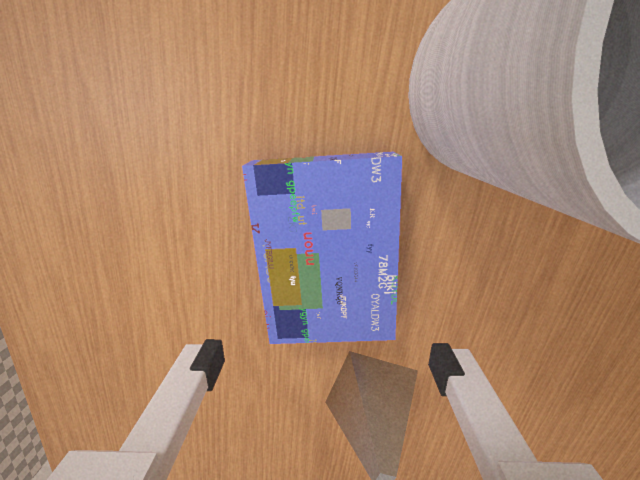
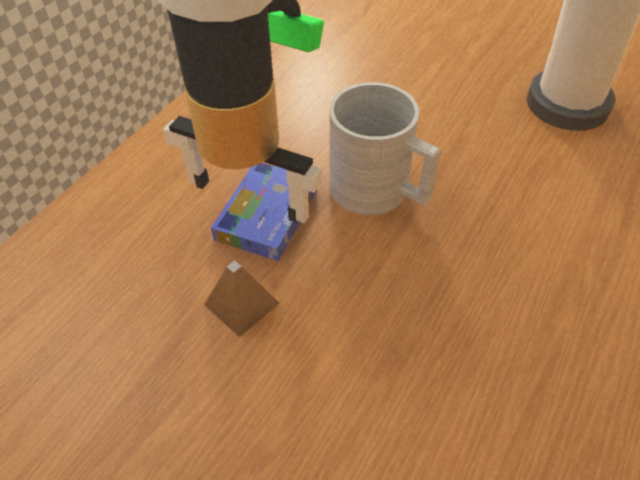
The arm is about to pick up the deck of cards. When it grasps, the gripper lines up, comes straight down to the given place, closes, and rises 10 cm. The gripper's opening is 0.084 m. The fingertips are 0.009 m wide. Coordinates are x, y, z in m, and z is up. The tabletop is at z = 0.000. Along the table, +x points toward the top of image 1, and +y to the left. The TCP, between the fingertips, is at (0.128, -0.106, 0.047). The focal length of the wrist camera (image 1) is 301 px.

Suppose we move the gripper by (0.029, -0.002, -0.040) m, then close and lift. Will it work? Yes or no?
Yes

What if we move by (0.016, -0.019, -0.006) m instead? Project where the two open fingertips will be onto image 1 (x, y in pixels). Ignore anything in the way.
(271, 308) and (478, 311)

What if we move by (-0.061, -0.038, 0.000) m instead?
(316, 451) and (492, 455)
